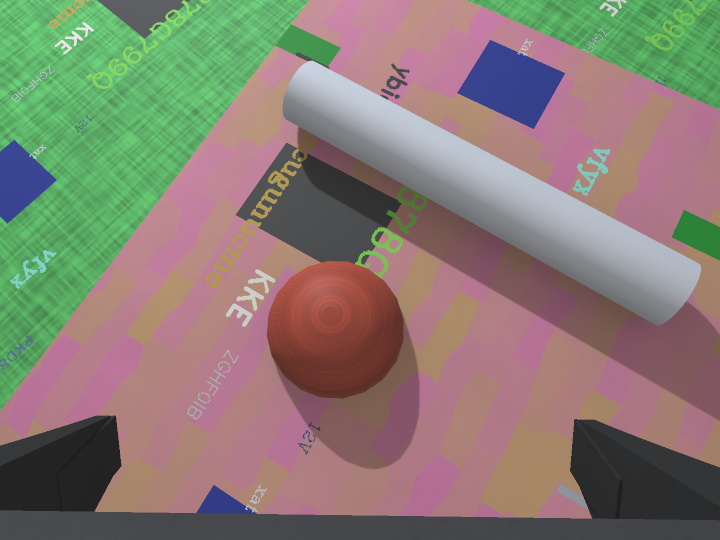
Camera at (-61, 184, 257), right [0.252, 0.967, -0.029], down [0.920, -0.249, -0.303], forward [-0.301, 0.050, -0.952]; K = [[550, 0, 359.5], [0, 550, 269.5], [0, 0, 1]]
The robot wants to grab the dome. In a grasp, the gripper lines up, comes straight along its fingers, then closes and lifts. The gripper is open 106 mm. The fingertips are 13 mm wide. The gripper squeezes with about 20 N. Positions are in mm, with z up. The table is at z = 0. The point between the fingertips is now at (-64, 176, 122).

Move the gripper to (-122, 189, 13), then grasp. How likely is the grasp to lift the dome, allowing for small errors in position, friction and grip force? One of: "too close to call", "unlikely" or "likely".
likely

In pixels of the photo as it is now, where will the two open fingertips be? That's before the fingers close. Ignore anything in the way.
(236, 305) and (468, 306)

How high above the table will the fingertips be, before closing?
13 mm
